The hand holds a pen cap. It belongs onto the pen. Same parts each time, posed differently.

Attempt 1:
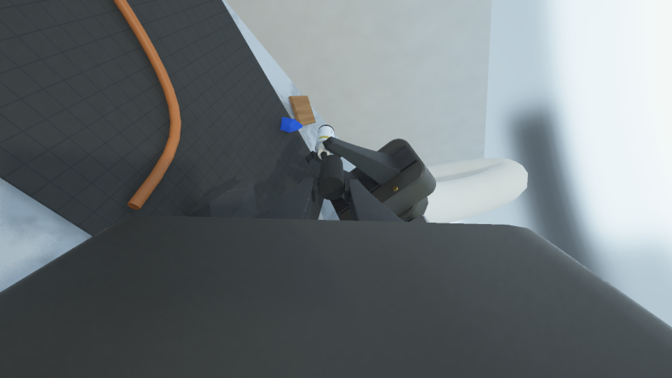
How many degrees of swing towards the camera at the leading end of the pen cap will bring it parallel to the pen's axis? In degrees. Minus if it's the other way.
0.0
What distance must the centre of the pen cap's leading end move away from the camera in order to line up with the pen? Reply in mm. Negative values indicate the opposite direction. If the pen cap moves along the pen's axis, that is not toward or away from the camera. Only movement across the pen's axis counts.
0.6

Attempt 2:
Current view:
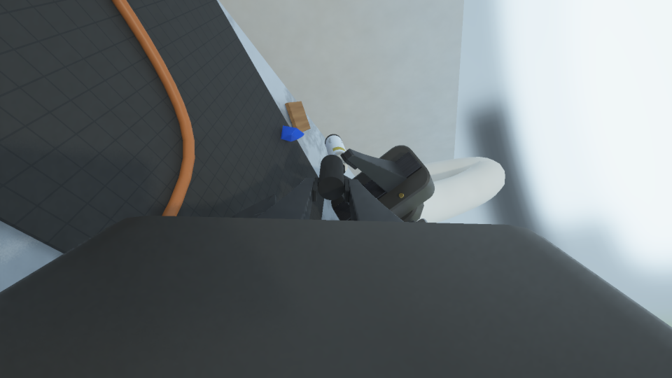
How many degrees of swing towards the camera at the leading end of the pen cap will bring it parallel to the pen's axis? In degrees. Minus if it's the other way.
2.2
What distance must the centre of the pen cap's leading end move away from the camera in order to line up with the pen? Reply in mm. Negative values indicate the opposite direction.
8.0

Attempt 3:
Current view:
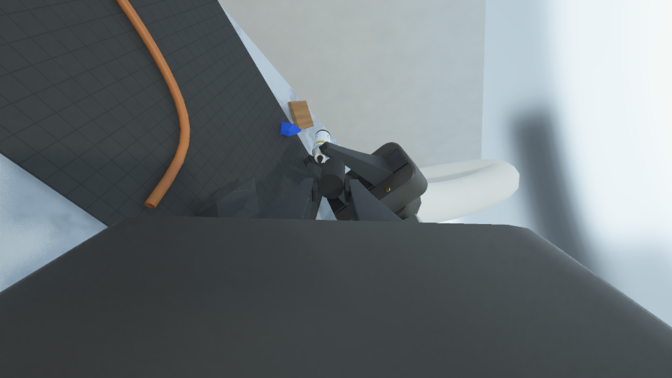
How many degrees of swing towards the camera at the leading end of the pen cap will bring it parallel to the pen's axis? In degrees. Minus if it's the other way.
5.8
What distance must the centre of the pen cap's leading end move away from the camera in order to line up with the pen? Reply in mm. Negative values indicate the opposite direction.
7.5

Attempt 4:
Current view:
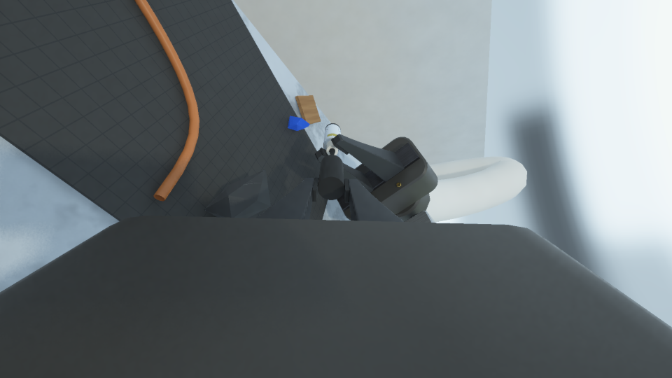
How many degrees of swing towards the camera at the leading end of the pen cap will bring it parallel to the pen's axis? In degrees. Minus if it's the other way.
0.0
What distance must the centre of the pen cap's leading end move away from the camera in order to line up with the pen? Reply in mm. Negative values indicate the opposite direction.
1.7

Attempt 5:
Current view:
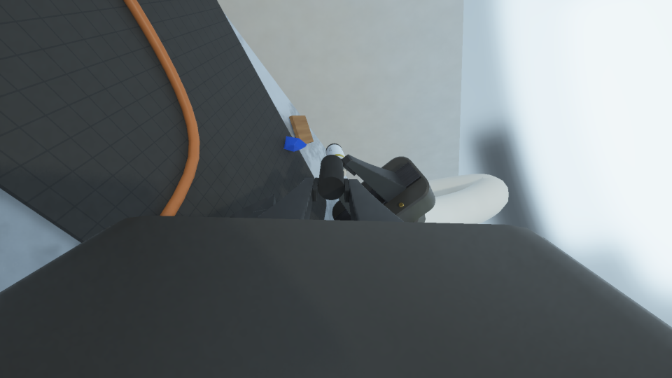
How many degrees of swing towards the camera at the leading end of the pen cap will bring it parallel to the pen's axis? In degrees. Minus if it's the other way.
-2.6
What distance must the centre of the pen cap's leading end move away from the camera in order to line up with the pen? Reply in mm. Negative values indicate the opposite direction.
12.3

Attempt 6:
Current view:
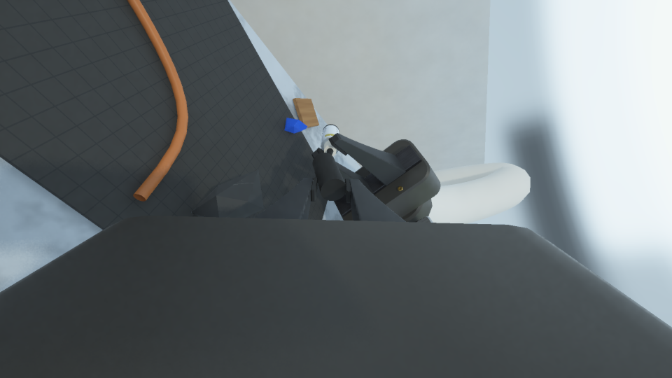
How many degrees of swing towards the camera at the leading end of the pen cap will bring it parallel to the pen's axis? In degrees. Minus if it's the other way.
-6.5
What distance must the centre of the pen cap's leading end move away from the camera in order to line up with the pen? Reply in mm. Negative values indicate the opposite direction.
-1.2

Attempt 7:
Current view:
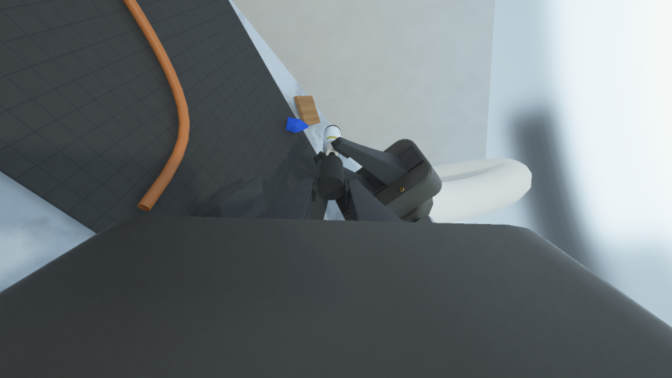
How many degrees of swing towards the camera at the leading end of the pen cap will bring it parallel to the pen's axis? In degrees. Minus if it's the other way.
0.0
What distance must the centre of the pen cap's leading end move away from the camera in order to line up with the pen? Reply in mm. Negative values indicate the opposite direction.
0.0

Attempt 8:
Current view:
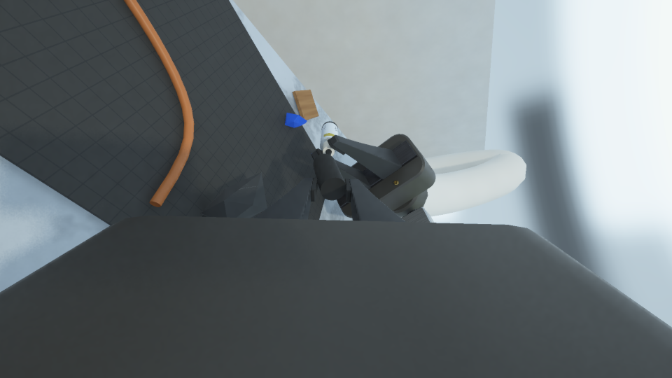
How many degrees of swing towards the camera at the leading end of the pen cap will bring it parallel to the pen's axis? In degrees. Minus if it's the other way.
1.1
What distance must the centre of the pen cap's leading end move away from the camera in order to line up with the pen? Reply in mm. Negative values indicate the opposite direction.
4.1
